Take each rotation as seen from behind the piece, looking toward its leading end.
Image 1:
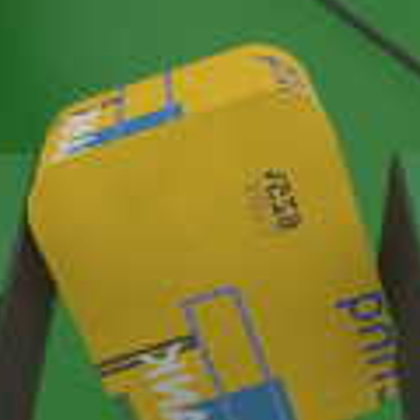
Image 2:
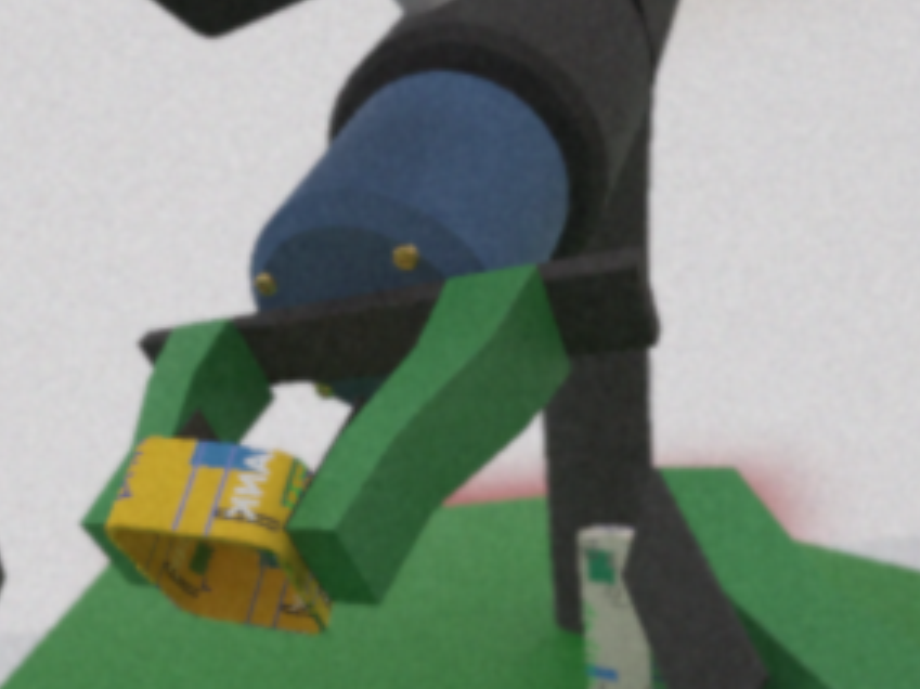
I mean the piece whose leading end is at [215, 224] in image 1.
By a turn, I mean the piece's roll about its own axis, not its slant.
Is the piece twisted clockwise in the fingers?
No
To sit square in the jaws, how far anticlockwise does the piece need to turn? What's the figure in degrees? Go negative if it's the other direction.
-18
